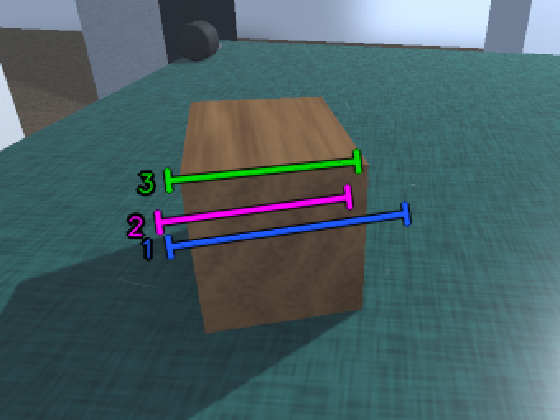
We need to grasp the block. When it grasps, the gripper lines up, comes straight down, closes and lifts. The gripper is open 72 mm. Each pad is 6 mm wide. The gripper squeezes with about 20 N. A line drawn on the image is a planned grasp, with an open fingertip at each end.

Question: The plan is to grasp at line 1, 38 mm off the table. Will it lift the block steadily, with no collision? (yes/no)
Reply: no
